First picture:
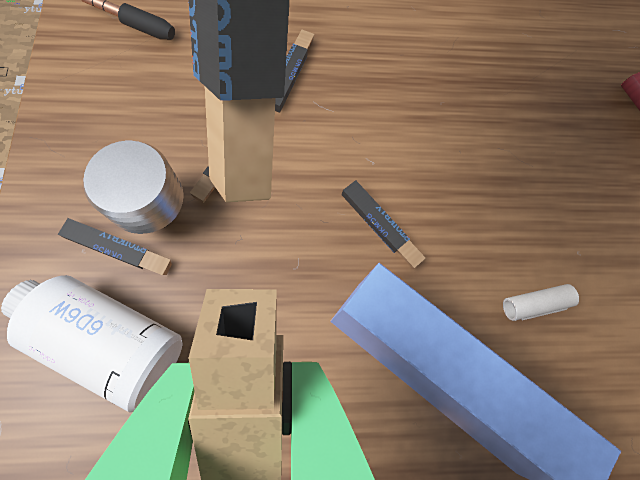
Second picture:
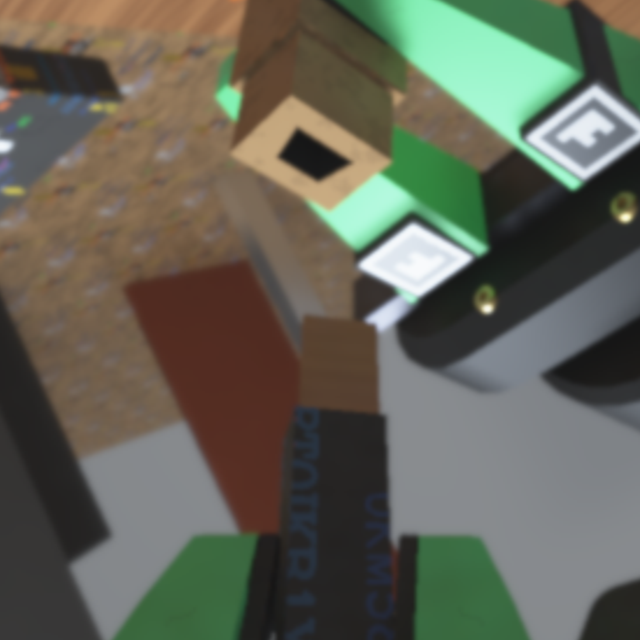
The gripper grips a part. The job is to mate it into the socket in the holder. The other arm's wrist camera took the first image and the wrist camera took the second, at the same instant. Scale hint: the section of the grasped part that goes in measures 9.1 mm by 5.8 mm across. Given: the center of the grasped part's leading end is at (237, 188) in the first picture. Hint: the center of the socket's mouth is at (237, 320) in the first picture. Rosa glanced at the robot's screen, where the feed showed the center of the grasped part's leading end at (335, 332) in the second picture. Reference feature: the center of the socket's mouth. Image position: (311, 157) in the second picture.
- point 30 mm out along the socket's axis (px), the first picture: (226, 172)
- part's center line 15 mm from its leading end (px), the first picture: (237, 74)
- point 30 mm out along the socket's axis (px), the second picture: (293, 327)
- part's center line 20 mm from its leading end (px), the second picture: (334, 479)
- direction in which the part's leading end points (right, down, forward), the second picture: [-0.11, -0.72, 0.68]
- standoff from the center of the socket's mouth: 30 mm
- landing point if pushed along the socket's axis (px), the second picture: (346, 165)
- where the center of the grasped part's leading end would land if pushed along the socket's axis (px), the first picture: (246, 338)
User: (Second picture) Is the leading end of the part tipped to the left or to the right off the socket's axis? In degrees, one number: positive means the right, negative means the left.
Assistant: -2.7
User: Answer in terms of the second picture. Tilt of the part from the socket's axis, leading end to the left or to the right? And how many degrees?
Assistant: 2.7° left
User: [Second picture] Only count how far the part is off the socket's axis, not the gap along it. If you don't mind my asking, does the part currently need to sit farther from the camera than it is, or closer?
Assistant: closer
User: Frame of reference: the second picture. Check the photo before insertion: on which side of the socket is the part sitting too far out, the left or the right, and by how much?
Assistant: The right, 5 mm
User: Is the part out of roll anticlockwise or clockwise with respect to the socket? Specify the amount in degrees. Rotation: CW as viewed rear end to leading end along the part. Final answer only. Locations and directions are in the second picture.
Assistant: 26.5° anticlockwise
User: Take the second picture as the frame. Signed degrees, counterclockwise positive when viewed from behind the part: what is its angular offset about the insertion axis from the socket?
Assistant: +26.5
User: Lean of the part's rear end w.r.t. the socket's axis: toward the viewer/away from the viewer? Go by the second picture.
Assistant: toward
